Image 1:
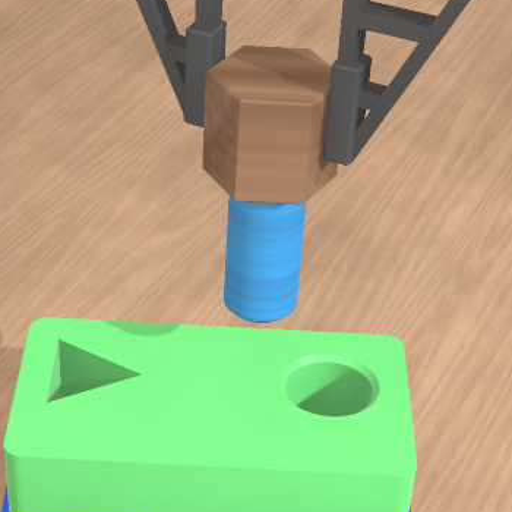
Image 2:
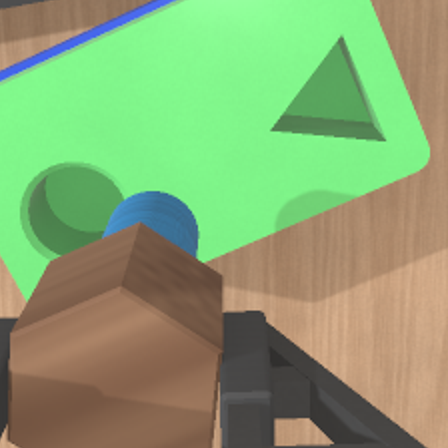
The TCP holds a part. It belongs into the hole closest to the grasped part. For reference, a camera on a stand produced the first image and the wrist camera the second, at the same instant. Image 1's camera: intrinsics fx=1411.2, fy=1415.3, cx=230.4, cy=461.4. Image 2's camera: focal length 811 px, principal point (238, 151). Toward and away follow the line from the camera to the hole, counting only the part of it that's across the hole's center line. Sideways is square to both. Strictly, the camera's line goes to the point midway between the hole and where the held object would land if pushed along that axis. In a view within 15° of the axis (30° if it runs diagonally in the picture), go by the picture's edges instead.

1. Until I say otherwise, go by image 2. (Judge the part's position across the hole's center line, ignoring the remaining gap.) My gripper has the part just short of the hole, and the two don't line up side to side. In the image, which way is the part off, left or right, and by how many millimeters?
Right, 15 mm

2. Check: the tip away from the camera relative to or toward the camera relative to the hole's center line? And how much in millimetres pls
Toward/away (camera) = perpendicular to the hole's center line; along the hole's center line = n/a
10 mm toward

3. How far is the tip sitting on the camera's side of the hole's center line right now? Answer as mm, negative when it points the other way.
+10
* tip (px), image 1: (260, 304)
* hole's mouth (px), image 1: (329, 384)
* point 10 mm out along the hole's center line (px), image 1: (333, 349)
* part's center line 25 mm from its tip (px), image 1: (267, 206)
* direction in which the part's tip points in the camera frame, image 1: [-0.05, 0.75, 0.66]
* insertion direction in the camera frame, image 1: [-0.05, 0.75, 0.66]
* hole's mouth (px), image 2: (76, 215)
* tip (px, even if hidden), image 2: (153, 231)
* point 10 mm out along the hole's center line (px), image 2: (67, 233)
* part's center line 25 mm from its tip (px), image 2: (139, 289)
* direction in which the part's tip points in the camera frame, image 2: [-0.02, -0.25, 0.97]
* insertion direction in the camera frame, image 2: [-0.02, -0.25, 0.97]
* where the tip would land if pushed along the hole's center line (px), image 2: (161, 200)
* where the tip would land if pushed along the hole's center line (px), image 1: (255, 369)

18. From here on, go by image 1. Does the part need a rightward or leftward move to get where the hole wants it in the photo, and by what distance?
Rightward, 17 mm

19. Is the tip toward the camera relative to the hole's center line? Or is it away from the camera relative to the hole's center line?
away

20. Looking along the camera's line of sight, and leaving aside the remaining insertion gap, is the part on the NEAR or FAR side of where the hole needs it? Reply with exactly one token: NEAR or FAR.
FAR
